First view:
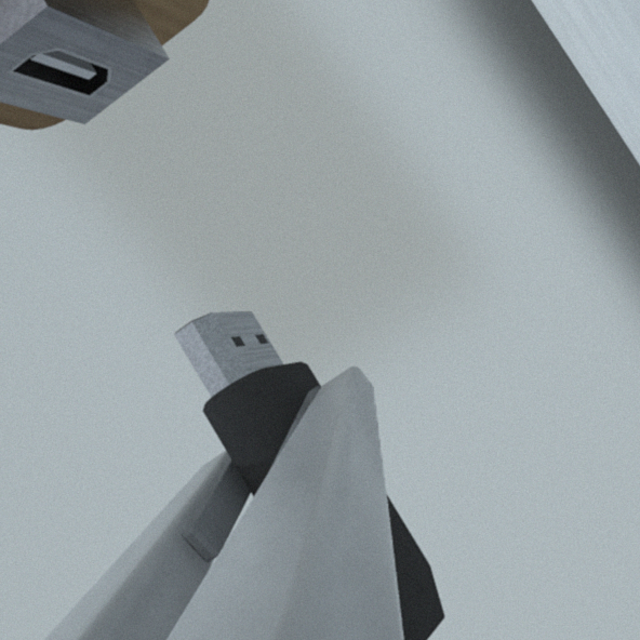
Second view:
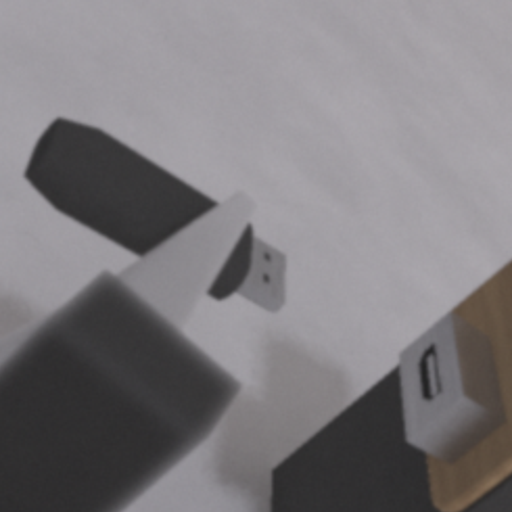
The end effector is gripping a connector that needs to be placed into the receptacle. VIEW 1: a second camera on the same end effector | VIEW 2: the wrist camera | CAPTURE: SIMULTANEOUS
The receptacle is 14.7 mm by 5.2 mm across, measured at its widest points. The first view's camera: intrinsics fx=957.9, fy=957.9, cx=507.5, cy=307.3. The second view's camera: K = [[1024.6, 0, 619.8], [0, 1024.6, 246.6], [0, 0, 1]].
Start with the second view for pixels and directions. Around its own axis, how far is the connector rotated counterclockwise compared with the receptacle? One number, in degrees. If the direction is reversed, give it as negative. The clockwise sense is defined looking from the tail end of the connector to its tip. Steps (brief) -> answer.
Across its tip, its midline runs from x=270, y=294 to x=286, y=279
Matched to the receptacle, that would run from x=270, y=294 to x=286, y=279
So it's rolled about 0°
Final answer: 0
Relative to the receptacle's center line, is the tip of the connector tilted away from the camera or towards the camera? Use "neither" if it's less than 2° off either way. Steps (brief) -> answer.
If it were straight, the connector would be seen about 67° from end-on
It's seen about 67° from end-on
Its tail end leans 67 - 67 = 0°
Final answer: neither
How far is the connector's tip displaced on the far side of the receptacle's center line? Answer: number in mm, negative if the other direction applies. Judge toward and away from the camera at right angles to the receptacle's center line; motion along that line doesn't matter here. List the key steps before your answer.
The second view: tip at x=278, y=286, receptacle at x=429, y=373
The first view: tip at x=218, y=320, receptacle at x=68, y=72
Let g be the gap along the axis, d the offset away from the second view's camera, and s the offset downward in the second view
s ≈ 0.7 mm
In the second view it looks 31.6 mm out along the axis: 0.85 g + 0.53 d = 31.6
In the first view it looks 0.0 mm across the axis (right is positive): 0.85 d + 0.53 s = 0.0
Solving: g = 37.4 mm, d = -0.4 mm
Final answer: -0.4
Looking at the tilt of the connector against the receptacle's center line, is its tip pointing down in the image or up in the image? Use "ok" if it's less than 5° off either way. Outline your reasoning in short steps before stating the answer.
Tip at x=278, y=286
30 mm back along its center line: x=129, y=198
If it were straight, that would be at x=129, y=197
The difference has a component of 1.0 px down in the image
At about 6.22 px/mm, that's 1.0 / 6.22 = 0.2 mm
Its tail end leans asin(0.2 / 30) = 0° that way
Final answer: ok
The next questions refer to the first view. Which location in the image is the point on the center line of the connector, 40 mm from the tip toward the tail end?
x=389, y=606
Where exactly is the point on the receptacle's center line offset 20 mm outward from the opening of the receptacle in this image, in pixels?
x=147, y=203
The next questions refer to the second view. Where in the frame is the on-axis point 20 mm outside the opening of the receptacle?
x=353, y=327
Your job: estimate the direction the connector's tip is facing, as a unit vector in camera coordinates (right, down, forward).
[0.62, 0.51, 0.60]
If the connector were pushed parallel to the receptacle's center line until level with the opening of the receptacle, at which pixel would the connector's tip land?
x=428, y=377
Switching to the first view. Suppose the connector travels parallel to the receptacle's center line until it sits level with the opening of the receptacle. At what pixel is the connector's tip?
x=66, y=68
